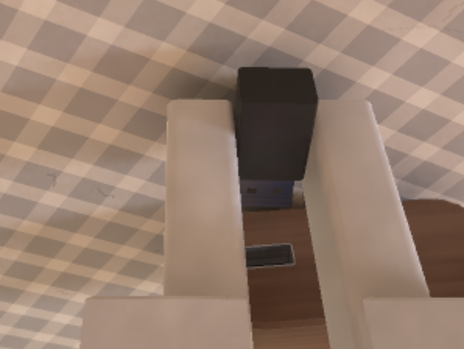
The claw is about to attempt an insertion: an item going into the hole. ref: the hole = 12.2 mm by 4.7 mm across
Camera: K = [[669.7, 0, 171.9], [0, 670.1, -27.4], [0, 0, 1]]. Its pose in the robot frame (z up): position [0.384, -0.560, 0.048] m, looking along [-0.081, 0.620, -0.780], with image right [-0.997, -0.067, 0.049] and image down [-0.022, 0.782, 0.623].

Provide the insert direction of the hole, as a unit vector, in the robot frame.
[-0.13, 0.99, 0.00]
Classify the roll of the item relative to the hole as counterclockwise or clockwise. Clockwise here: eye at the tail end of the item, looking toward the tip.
clockwise
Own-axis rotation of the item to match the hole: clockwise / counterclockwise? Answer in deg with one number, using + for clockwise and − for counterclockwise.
-3.3
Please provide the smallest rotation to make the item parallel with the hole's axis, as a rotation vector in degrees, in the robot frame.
[-2, 0, 4]
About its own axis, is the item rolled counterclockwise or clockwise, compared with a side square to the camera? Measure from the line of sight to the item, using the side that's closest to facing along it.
counterclockwise
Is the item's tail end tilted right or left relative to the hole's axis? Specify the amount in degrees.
right, 3.7°
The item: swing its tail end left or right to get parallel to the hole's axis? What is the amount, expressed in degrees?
left, 3.7°
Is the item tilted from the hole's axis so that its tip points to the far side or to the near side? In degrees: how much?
near side, 3.3°
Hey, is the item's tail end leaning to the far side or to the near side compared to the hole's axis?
far side
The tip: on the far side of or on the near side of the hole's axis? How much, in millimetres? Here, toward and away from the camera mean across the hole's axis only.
far side, 2.1 mm
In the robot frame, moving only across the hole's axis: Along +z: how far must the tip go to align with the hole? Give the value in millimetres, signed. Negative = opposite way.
+2.4
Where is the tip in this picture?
(260, 198)
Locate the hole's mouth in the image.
(266, 255)
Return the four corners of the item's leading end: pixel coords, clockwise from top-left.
(232, 189), (287, 189), (290, 207), (233, 207)
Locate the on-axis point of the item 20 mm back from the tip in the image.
(269, 136)
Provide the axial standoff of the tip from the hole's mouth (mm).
19.9 mm
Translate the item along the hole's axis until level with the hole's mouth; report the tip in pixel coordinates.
(259, 246)
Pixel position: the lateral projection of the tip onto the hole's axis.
(268, 207)
